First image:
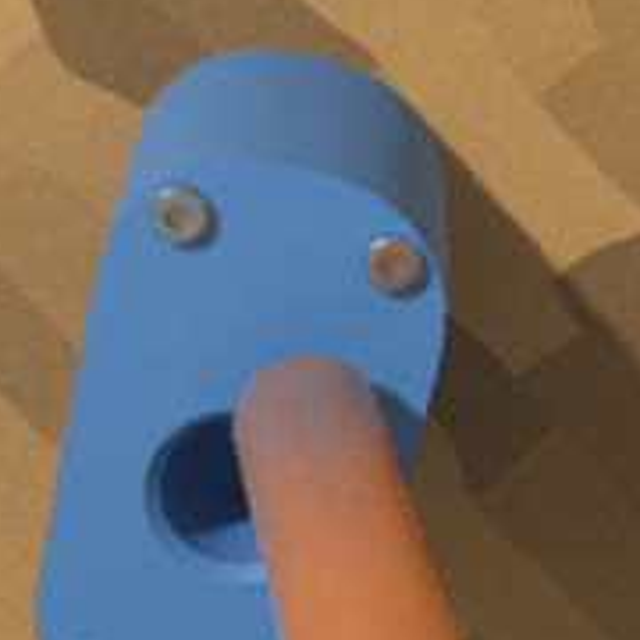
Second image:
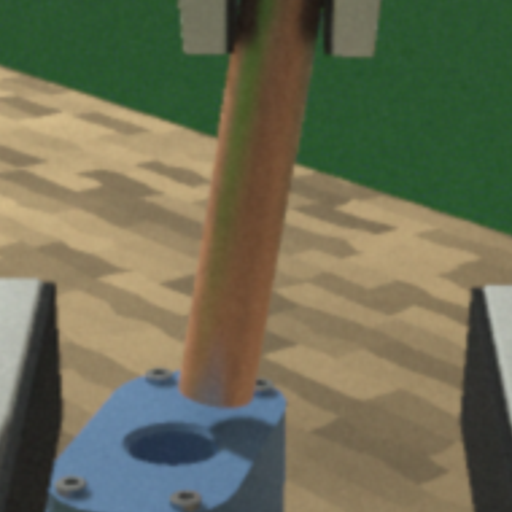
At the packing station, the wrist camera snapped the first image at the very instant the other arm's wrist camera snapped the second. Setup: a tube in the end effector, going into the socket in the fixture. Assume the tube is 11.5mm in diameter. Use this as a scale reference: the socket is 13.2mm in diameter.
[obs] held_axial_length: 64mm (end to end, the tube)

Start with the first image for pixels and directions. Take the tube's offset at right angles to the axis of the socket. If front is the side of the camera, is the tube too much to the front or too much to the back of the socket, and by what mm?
Too much to the front, 9 mm.
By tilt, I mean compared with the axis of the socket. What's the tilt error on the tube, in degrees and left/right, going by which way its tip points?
9° left
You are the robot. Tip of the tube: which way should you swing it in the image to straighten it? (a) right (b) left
a
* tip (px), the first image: (306, 423)
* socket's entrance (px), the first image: (238, 497)
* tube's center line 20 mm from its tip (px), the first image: (337, 534)
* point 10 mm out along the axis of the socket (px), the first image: (230, 552)
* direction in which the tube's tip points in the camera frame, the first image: [-0.15, -0.52, 0.84]
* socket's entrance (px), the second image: (173, 443)
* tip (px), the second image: (215, 392)
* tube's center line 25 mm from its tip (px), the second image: (241, 237)
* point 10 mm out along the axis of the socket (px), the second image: (173, 380)
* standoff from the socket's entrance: 5 mm
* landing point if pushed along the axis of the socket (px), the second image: (215, 420)
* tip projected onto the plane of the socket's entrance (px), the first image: (308, 399)
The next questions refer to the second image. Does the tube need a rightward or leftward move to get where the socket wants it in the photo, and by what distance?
Leftward, 6 mm
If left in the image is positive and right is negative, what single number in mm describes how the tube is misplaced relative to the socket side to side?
-6 mm
